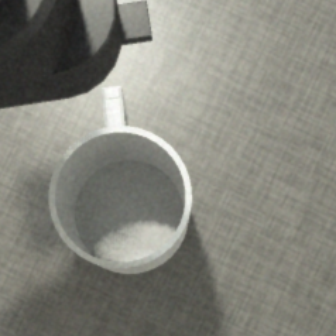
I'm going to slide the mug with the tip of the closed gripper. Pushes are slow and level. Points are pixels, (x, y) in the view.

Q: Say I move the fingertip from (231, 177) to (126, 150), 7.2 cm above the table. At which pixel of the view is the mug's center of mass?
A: (125, 198)

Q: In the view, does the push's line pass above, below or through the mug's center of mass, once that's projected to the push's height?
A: Above it

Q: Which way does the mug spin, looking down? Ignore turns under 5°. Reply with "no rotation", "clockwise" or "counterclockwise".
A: counterclockwise
